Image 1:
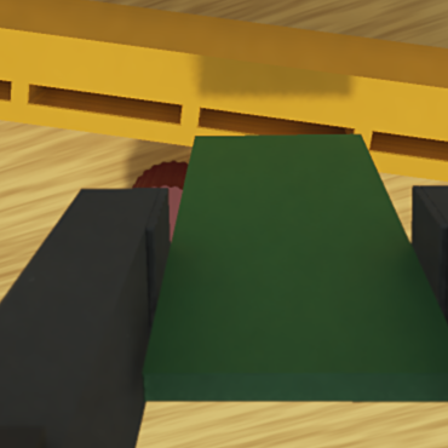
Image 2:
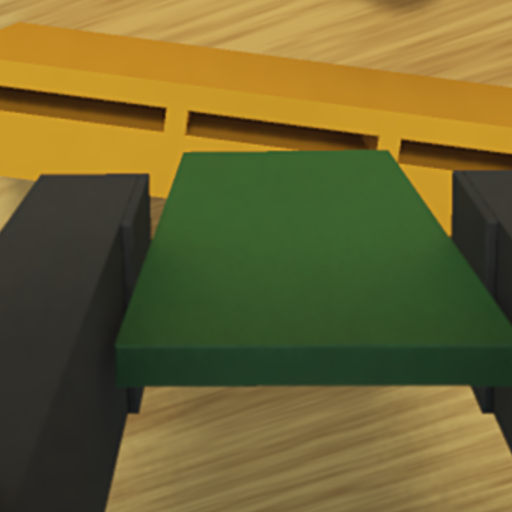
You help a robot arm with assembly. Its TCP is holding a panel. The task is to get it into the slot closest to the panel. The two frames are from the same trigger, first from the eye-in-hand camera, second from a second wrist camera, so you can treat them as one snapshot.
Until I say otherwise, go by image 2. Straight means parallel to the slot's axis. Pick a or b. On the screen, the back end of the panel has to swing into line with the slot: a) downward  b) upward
a

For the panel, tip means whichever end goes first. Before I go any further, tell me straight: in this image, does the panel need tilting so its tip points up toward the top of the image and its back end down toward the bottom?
Yes

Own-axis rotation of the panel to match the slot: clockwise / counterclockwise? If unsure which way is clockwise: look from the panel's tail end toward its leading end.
Clockwise

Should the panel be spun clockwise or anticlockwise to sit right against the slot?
clockwise

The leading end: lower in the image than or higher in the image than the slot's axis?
Lower

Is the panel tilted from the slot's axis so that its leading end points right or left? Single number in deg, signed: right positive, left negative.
1.1

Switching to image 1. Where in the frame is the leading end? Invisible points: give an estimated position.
(277,142)

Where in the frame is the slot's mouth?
(275,127)

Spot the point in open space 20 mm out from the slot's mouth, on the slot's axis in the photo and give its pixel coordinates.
(277,155)

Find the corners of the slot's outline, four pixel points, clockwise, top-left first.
(199,107), (354,128), (351,147), (197,126)

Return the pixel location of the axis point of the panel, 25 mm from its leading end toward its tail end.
(282,187)

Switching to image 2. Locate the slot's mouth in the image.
(282,136)

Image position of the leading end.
(285,161)

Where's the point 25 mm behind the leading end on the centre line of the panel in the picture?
(291,198)

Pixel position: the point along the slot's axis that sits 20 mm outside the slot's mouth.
(287,161)

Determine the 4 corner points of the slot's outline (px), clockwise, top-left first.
(188,111), (379,136), (375,160), (185,135)

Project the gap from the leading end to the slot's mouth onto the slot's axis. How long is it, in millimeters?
15.2 mm

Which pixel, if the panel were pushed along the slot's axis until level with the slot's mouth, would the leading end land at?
(281,142)

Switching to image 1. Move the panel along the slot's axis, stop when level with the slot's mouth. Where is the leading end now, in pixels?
(276,123)
